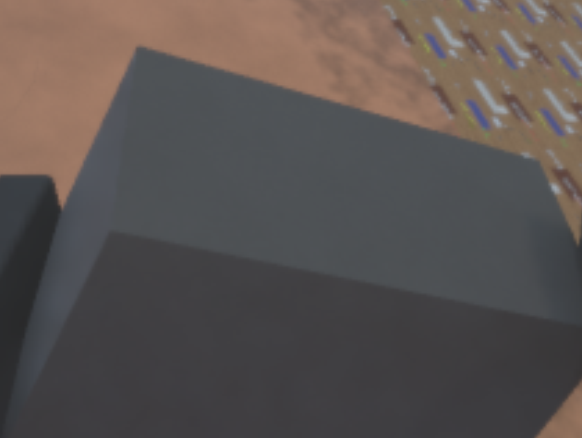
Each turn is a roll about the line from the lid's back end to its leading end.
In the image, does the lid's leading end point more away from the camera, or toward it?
away

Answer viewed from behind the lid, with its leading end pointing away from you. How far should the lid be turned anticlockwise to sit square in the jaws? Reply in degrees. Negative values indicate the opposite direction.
28.3

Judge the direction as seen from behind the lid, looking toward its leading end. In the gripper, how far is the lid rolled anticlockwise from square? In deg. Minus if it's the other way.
-28.3

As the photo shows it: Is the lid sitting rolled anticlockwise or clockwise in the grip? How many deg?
clockwise, 28.3 degrees

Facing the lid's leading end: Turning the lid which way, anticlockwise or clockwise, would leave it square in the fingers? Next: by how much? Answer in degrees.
clockwise, 28.3 degrees
